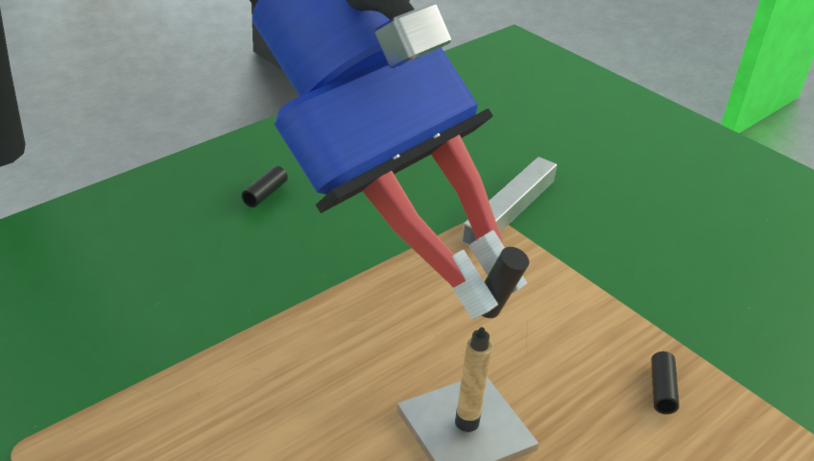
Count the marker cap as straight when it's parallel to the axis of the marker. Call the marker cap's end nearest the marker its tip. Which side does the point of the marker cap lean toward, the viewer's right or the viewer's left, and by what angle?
The viewer's left, 15°
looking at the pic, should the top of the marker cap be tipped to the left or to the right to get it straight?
left
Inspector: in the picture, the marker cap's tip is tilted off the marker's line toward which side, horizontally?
Left
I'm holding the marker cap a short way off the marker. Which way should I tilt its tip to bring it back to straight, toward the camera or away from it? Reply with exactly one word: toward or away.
toward
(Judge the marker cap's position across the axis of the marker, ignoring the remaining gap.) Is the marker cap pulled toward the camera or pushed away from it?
pulled
